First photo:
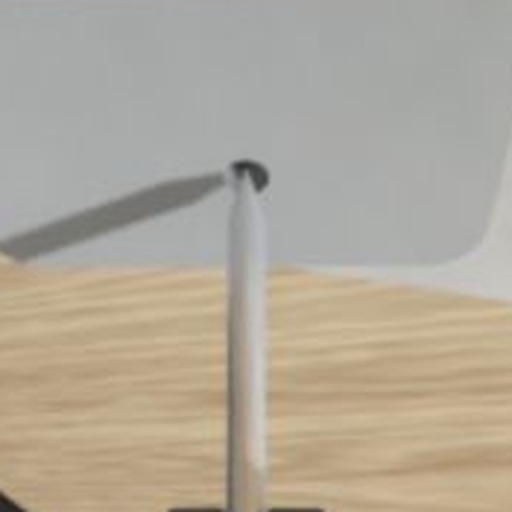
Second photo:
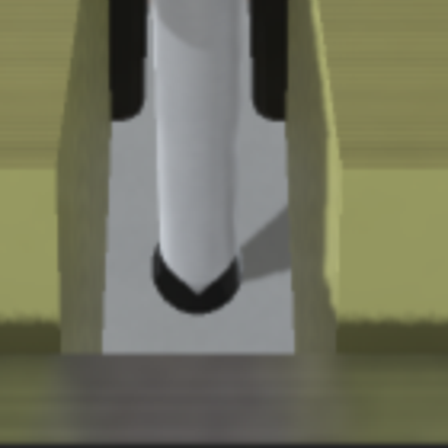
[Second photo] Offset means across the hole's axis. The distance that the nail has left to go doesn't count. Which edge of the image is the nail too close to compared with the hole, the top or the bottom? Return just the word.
bottom
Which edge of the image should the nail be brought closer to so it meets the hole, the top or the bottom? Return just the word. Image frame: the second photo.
top
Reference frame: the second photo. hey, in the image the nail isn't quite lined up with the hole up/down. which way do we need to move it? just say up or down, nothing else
up
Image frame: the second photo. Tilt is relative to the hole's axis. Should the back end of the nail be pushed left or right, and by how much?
Right, 2°
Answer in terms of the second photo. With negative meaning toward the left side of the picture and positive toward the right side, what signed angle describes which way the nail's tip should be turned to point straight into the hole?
-2°
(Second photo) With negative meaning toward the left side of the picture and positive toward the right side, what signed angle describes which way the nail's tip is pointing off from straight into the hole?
+2°
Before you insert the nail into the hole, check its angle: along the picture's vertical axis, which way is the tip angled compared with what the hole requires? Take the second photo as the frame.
Down
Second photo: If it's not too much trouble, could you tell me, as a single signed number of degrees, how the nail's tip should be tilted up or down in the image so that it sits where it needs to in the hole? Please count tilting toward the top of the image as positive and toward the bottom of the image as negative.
+17°
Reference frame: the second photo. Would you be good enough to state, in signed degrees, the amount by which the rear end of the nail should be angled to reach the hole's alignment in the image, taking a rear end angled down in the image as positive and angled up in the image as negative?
+17°
